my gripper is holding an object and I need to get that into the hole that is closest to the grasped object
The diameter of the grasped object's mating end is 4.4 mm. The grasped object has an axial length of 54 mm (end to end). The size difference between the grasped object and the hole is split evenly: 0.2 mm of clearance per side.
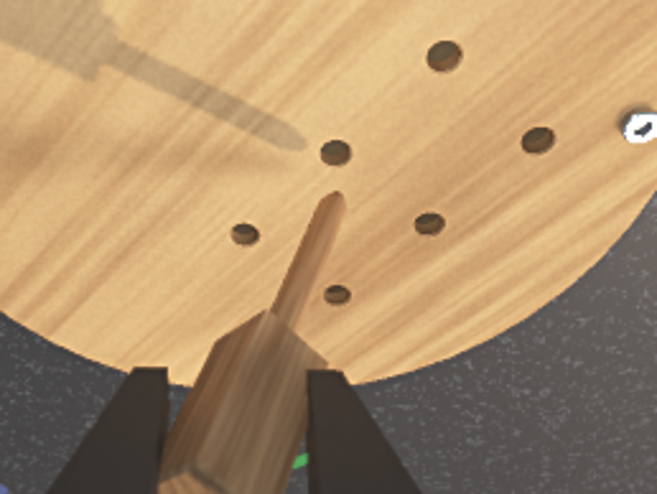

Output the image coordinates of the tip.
(336, 197)

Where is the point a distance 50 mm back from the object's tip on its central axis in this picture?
(218, 474)

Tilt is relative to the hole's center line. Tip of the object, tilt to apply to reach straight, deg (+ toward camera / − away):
4°

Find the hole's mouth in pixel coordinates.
(335, 154)

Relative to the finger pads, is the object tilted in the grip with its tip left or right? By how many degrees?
right, 19°

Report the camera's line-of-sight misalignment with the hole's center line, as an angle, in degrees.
35°

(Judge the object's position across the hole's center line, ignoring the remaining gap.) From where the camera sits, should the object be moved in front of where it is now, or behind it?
in front

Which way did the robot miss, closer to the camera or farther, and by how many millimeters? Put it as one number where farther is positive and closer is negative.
+2.5 mm

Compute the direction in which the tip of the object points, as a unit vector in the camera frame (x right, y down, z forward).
[0.33, -0.60, 0.73]

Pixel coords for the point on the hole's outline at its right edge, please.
(350, 151)

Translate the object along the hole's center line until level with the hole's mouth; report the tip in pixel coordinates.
(332, 167)

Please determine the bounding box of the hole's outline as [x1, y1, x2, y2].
[319, 141, 350, 166]

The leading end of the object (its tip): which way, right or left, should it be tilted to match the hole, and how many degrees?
Left, 19°

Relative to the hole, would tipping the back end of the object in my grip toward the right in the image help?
Yes
